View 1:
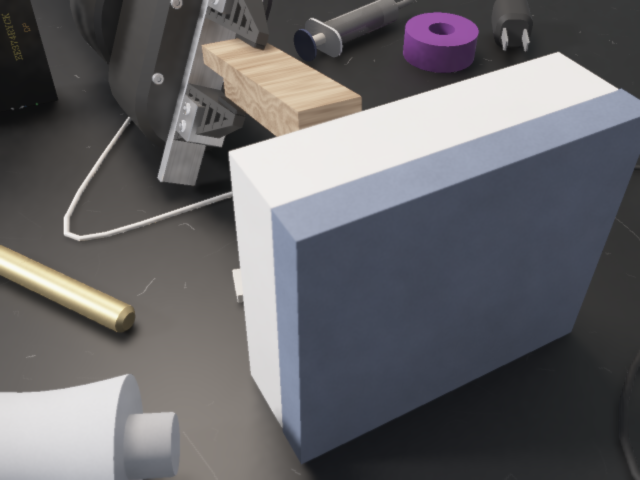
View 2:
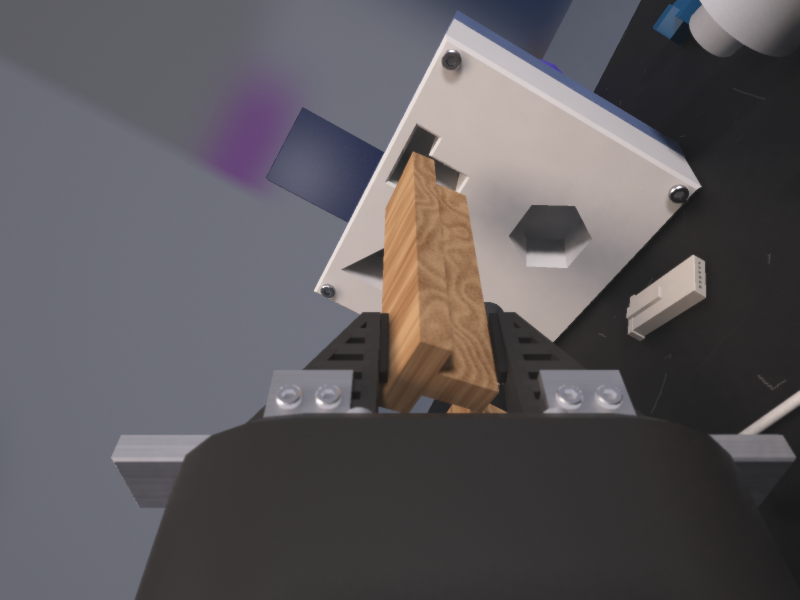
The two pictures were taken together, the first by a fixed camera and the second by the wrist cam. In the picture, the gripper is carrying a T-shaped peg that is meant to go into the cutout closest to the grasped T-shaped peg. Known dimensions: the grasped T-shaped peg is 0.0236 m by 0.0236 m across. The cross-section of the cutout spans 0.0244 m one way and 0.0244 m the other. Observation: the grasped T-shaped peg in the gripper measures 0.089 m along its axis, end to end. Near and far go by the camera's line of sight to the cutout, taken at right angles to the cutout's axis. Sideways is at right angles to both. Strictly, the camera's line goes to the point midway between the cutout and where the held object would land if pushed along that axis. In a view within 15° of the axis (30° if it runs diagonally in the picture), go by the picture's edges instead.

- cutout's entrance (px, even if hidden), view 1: [357, 159]
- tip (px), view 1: [331, 137]
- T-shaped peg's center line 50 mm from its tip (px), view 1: [268, 93]
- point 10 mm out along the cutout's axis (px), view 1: [341, 142]
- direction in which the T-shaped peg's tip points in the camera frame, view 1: [0.47, 0.45, -0.76]
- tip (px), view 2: [430, 193]
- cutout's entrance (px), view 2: [431, 171]
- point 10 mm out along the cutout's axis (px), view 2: [427, 182]
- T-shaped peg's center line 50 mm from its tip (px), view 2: [437, 283]
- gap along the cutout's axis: 17 mm
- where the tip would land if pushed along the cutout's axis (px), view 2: [435, 173]
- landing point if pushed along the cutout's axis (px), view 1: [356, 163]

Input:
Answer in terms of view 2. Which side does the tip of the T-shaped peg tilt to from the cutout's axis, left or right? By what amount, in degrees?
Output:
left, 11°

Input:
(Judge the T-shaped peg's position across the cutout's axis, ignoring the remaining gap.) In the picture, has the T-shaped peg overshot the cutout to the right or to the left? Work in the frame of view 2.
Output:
It has overshot to the right.

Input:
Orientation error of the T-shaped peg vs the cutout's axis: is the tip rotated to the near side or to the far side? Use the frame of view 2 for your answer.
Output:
near side

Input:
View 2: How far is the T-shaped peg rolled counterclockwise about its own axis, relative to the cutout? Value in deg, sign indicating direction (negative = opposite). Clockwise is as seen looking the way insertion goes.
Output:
3

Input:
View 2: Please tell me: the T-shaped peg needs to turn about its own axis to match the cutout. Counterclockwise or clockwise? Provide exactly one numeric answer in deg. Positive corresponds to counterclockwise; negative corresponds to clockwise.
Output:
-3

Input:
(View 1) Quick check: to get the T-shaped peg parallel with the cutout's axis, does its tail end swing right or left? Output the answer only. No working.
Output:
right
